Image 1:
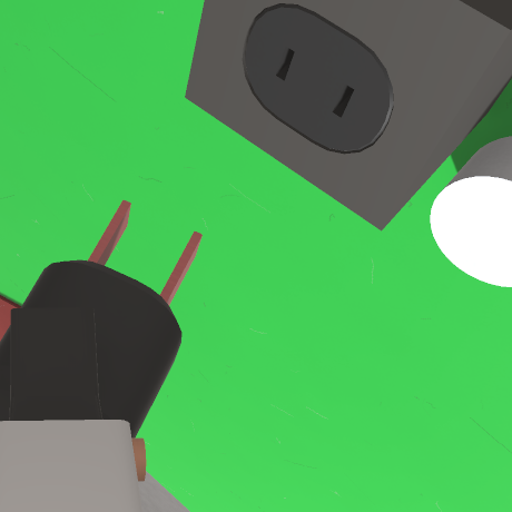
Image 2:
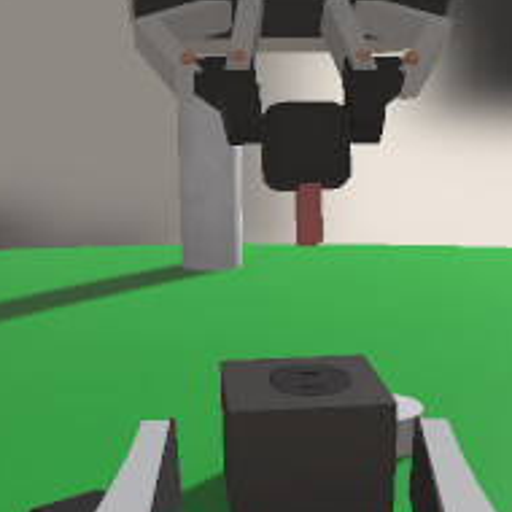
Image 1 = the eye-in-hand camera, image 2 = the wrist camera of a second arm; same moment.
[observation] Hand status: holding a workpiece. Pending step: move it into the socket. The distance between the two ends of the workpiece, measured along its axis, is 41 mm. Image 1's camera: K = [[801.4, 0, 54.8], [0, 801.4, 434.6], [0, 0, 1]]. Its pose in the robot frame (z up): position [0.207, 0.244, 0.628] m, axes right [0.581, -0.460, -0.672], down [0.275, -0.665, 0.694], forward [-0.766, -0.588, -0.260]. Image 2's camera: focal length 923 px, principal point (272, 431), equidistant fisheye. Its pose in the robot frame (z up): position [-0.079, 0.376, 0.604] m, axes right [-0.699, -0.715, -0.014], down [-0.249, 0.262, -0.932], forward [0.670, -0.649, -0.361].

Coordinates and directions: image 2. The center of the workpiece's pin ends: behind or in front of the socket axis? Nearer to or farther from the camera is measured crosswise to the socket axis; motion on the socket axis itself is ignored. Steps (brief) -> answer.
Image 2: tip at (310, 244), socket at (309, 379)
Image 1: tip at (160, 226), socket at (313, 82)
Let g be the gap along the axis, d the offset away from image 2's camera, and s the offset to the right in image 2
s ≈ 0.1 mm
In image 2 it looks 39.7 mm out along the axis: 0.95 g + 0.31 d = 39.7
In image 1 it looks -0.7 mm across the axis (down is positive): 0.98 d + 0.19 s = -0.7
Solving: g = 42.0 mm, d = -0.7 mm
Answer: In front

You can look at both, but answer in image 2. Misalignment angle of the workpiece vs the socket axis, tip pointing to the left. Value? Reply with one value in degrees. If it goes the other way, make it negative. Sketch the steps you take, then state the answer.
Tip at (310, 244)
30 mm back along its center line: (305, 144)
If it were straight, that would be at (309, 142)
The difference has a component of 4.1 px to the left
At about 3.44 px/mm, that's 4.1 / 3.44 = 1.2 mm
Its rear end leans asin(1.2 / 30) = 2° that way, so its tip points to the right
Answer: -2

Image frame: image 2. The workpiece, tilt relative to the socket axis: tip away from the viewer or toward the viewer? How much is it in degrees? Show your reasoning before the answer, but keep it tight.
If it were straight, the workpiece would be seen about 80° from end-on
It's seen about 95° from end-on
Its rear end leans 95 - 80 = 15° away from the viewer, so its tip points toward the viewer
Answer: 15° toward

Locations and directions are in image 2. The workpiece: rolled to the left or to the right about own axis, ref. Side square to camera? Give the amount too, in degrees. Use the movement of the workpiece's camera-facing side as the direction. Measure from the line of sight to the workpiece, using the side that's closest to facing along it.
7° right
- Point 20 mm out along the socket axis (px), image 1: (245, 149)
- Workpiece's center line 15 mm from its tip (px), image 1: (121, 297)
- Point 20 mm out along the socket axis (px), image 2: (309, 316)
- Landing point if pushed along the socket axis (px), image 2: (310, 380)
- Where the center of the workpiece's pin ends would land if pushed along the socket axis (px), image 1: (310, 80)

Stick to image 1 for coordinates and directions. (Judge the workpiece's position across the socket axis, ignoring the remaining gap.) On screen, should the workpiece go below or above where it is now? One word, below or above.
below

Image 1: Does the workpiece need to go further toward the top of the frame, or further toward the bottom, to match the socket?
Further toward the bottom
